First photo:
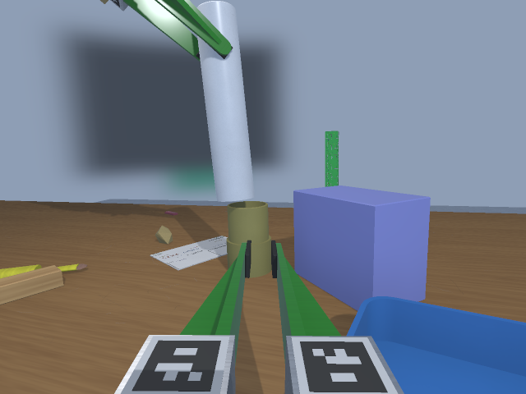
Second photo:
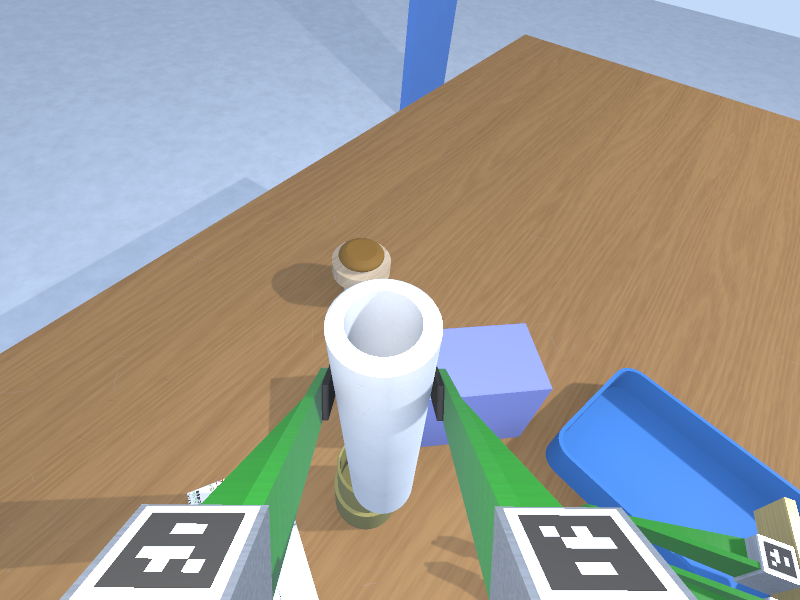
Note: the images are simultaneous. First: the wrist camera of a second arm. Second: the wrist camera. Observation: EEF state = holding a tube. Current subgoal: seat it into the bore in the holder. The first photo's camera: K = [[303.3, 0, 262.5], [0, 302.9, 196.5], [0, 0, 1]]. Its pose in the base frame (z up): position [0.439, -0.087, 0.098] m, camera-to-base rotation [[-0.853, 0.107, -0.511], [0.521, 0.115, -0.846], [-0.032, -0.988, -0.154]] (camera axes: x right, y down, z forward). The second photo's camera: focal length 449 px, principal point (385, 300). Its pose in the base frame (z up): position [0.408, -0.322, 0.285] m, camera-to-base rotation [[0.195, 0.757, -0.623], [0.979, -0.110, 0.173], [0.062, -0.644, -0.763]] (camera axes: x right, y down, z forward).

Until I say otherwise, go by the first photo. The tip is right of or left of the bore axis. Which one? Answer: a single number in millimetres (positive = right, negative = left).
-9
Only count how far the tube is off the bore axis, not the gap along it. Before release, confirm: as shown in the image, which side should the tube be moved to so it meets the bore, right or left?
Right
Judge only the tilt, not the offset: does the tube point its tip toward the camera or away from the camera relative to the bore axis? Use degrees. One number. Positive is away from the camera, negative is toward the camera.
-2
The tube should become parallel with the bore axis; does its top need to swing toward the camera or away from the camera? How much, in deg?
Toward, 2 degrees
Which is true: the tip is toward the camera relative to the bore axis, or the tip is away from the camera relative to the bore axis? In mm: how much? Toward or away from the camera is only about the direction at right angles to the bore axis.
Toward, 9 mm
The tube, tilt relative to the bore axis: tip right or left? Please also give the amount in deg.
Right, 4 degrees
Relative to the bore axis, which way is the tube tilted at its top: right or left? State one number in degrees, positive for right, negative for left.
-4
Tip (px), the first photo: (235, 198)
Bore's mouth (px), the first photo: (247, 204)
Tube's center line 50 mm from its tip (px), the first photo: (228, 133)
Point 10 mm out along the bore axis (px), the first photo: (247, 192)
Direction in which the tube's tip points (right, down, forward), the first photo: [0.10, 0.99, 0.12]
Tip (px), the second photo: (382, 481)
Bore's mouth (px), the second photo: (369, 463)
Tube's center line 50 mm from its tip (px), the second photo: (382, 445)
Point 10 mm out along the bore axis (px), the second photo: (369, 455)
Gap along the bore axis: 7 mm
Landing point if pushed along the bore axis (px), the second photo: (381, 485)
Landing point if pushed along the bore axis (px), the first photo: (236, 206)
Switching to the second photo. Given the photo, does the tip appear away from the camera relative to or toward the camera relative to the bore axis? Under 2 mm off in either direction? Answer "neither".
Toward
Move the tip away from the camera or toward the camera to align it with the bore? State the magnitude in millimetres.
Away, 10 mm
